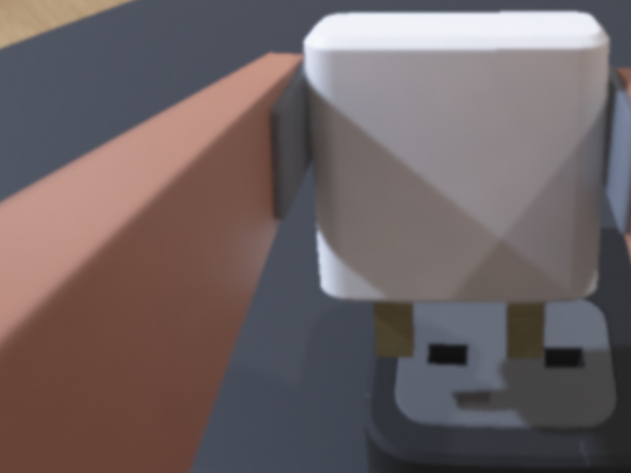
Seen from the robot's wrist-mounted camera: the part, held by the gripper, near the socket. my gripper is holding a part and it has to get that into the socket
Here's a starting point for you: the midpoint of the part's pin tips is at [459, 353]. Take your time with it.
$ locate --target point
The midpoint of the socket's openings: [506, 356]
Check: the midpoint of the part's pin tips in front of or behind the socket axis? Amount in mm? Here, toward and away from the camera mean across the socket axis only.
10 mm in front
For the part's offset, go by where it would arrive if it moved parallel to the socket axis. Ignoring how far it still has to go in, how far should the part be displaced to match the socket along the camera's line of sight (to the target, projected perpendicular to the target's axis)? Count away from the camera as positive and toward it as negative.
+10 mm
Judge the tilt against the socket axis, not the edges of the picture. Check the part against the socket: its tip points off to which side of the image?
Right
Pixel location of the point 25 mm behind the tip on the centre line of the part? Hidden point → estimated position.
[458, 226]
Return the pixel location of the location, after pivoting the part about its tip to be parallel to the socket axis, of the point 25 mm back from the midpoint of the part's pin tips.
[466, 254]
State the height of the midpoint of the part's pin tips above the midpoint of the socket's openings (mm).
12
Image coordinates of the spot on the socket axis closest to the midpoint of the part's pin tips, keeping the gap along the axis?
[511, 316]
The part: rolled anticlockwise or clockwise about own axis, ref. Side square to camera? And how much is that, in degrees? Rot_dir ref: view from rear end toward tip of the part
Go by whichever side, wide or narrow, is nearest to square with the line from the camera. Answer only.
1° clockwise
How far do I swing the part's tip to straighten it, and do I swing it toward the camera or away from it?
16°, away from the camera
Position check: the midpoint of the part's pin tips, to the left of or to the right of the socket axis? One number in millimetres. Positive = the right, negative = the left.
-8
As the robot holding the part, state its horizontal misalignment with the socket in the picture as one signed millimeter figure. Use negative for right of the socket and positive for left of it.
+8 mm
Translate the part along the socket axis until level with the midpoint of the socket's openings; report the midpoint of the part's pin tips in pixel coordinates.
[457, 392]
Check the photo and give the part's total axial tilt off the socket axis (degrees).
17
